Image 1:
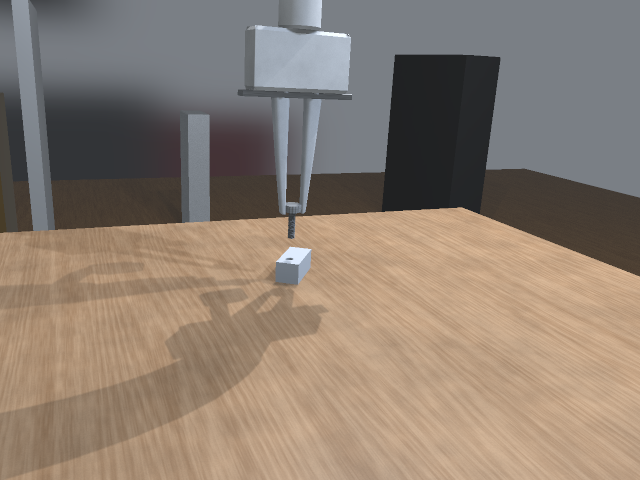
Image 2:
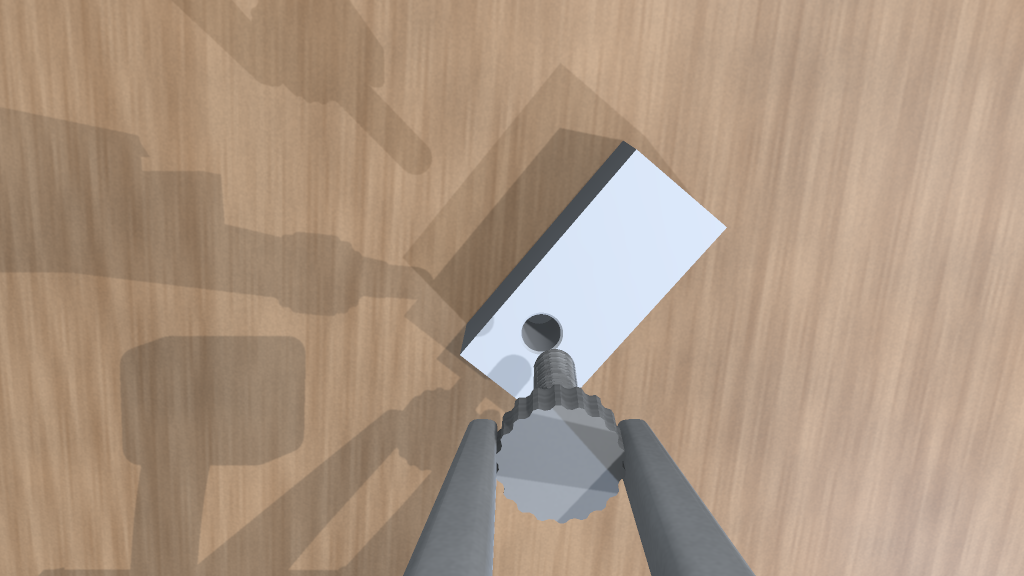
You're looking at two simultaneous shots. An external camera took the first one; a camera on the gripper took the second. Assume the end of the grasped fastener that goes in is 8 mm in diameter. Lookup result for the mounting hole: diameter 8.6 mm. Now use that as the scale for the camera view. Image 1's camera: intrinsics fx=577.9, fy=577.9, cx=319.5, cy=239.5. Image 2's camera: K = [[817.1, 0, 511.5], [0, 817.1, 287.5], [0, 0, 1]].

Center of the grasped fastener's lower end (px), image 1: (291, 237)
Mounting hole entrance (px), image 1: (289, 258)
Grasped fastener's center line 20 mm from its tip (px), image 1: (291, 220)
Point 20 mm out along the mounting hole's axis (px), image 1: (289, 241)
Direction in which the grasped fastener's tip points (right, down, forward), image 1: [-0.05, 0.95, 0.32]
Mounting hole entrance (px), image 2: (541, 333)
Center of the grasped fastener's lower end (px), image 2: (554, 367)
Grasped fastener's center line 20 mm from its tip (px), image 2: (557, 412)
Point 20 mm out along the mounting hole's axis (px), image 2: (543, 365)
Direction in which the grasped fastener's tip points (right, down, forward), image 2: [0.03, -0.29, 0.96]
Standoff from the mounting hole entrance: 23.7 mm
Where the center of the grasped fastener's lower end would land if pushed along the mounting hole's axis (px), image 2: (550, 329)
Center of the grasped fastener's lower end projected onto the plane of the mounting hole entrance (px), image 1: (290, 258)
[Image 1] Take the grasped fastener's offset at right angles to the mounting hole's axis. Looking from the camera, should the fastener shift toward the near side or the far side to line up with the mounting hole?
Near side
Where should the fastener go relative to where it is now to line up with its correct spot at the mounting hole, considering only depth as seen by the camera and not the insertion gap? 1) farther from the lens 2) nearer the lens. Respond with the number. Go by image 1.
2
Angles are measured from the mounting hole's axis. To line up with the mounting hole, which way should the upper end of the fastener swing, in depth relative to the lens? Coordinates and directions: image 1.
Away from the lens
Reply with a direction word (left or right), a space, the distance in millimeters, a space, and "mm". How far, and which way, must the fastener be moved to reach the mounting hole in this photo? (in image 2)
left 2.1 mm
